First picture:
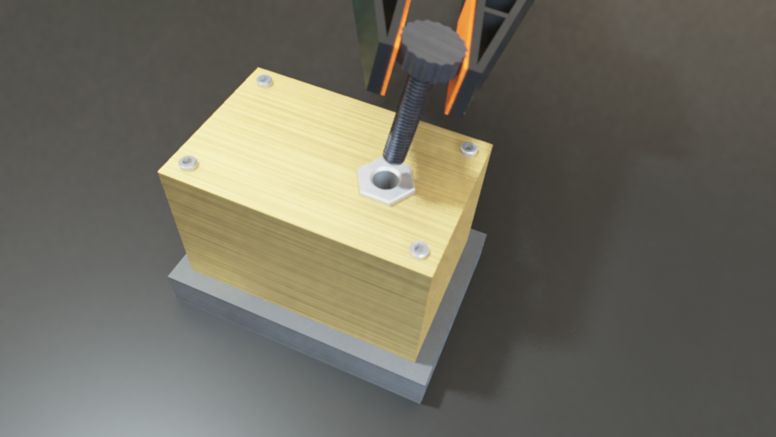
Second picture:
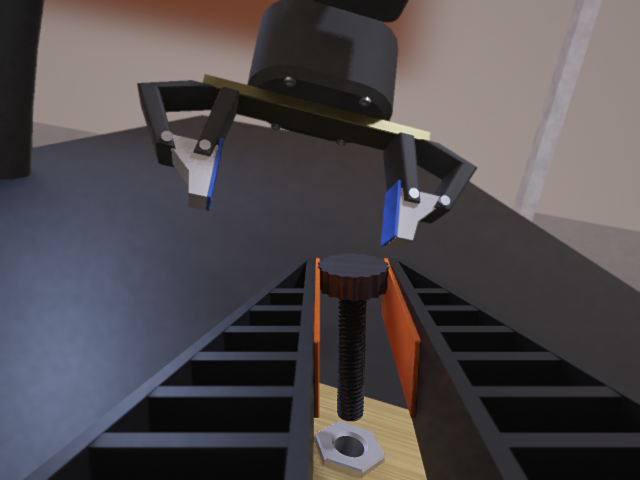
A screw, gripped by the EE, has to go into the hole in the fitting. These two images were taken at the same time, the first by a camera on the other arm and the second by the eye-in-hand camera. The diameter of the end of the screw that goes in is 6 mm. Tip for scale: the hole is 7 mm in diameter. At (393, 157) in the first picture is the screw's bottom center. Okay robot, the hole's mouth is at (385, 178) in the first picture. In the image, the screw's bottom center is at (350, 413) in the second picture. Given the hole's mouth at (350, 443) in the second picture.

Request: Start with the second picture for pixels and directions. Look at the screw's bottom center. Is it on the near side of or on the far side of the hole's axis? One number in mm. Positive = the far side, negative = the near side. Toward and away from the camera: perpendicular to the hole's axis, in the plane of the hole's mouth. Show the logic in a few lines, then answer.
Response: The second picture: bottom at (350, 413), hole at (350, 443)
The first picture: bottom at (393, 157), hole at (385, 178)
Let g be the gap along the axis, d the offset away from the second picture's camera, and s the offset to the right in the second picture
s ≈ -1.5 mm
In the second picture it looks 6.0 mm out along the axis: 0.79 g + 0.62 d = 6.0
In the first picture it looks 5.3 mm out along the axis: 0.68 g - 0.69 d + 0.22 s = 5.3
Solving: g = 7.9 mm, d = -0.4 mm
Answer: -0.4
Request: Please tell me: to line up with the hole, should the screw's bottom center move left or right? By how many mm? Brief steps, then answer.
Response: Bottom at (350, 413), hole at (350, 443)
Gap along the axis ≈ 7.9 mm
Pushed straight in, it lands at (343, 442)
Its miss has a component of 6.6 px left
Scale that way ≈ 4.46 px/mm
Offset = 6.6 / 4.46 = 1.5 mm
Answer: Right, 1.5 mm
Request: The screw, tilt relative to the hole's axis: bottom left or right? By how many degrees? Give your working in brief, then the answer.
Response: Bottom at (350, 413)
30 mm back along its center line: (352, 288)
If it were straight, that would be at (378, 290)
The difference has a component of 25.6 px left
At about 4.92 px/mm, that's 25.6 / 4.92 = 5.2 mm
Its back end leans asin(5.2 / 30) = 10° that way, so its bottom points right
Answer: Right, 10°
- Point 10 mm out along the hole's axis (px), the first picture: (387, 150)
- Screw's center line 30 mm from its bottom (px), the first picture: (427, 61)
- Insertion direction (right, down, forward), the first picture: [-0.06, 0.63, 0.77]
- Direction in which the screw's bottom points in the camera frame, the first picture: [-0.24, 0.59, 0.77]
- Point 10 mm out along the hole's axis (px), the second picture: (358, 406)
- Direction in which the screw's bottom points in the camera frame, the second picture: [0.00, 0.96, 0.29]
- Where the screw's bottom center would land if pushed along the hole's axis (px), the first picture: (391, 178)
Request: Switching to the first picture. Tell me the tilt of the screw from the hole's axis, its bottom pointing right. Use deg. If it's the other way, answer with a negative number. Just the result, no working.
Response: -10
